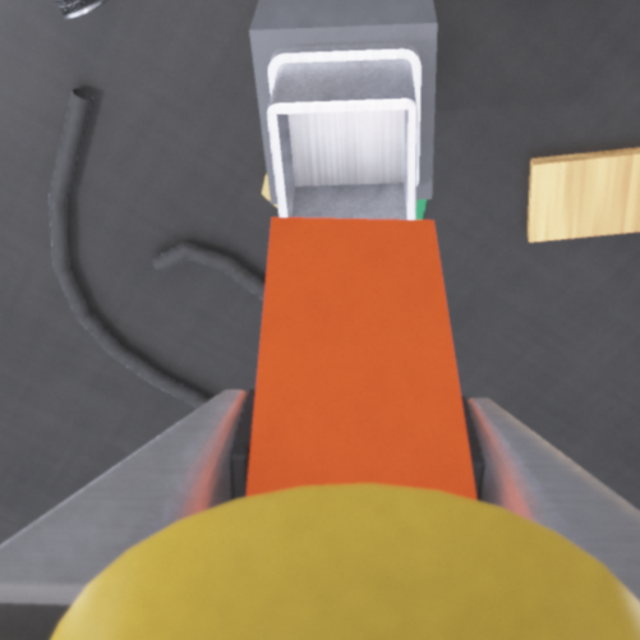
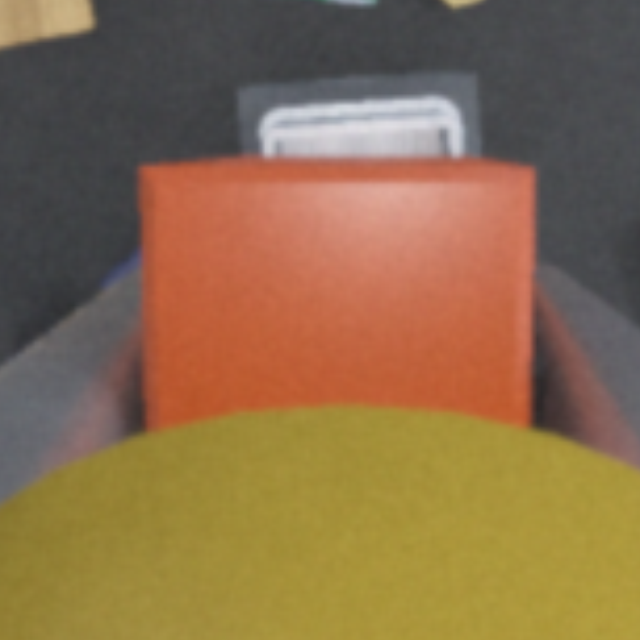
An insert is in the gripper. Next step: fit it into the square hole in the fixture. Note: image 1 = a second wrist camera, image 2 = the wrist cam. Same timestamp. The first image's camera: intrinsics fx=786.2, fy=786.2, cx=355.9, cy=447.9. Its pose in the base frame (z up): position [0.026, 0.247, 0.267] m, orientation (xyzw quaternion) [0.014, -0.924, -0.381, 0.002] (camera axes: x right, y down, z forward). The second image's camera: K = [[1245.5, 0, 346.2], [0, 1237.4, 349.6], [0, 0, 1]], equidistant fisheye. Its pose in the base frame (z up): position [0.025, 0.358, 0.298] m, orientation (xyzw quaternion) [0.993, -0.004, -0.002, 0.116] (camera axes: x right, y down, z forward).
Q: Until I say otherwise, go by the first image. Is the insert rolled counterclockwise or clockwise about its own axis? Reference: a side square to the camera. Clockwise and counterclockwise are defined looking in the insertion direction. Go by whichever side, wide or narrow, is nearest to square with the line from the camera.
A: clockwise
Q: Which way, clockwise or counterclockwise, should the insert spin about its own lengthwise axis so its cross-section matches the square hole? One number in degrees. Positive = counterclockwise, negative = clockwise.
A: 4
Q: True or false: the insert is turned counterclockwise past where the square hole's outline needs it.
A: False
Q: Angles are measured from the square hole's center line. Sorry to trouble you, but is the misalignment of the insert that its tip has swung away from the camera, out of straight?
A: No
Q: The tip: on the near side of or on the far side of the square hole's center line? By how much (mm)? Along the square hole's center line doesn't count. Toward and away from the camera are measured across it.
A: near side, 0.4 mm
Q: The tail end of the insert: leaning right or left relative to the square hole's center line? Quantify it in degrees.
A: right, 2 deg
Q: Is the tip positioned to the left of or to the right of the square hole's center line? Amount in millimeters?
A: right, 1.8 mm
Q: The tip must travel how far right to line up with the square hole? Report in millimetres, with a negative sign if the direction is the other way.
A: -1.8
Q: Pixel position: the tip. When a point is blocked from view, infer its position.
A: [350, 281]
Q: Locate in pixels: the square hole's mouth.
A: [345, 174]
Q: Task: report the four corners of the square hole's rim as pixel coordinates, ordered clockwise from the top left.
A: [276, 113], [408, 109], [407, 229], [289, 233]
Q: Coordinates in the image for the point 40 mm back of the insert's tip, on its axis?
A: [354, 434]
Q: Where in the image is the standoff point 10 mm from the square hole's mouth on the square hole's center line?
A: [344, 195]
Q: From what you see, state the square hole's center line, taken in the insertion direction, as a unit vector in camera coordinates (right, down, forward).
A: [0.01, -0.70, 0.71]
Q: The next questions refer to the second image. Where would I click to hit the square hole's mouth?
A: [367, 219]
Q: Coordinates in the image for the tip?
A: [358, 265]
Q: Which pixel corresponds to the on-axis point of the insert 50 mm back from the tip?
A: [345, 318]
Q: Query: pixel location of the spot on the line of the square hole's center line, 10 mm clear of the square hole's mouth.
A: [368, 227]
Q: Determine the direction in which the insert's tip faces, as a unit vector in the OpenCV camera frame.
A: [0.03, -0.17, 0.99]
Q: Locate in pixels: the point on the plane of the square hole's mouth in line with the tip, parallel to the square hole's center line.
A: [356, 221]
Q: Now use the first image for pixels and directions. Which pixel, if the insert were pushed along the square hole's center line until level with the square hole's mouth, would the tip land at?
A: [352, 173]
